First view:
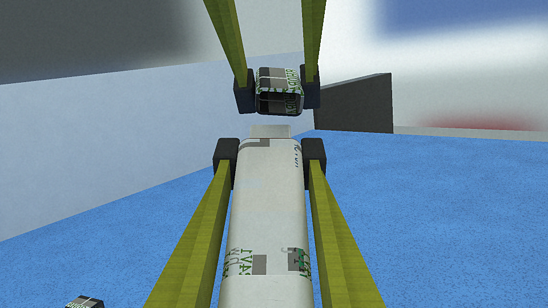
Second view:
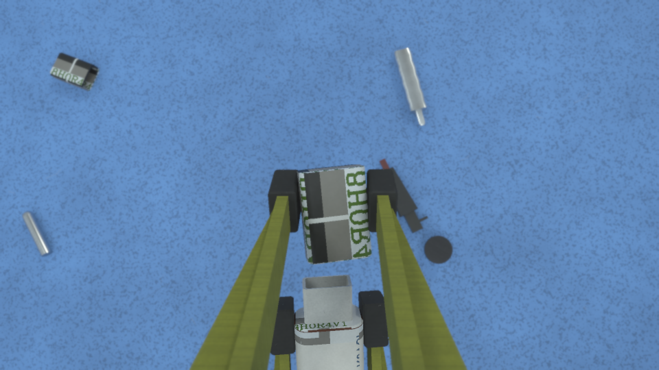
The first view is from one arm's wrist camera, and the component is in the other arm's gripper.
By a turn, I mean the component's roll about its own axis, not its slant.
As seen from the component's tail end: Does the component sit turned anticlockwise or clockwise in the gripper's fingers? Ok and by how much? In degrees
10 deg anticlockwise
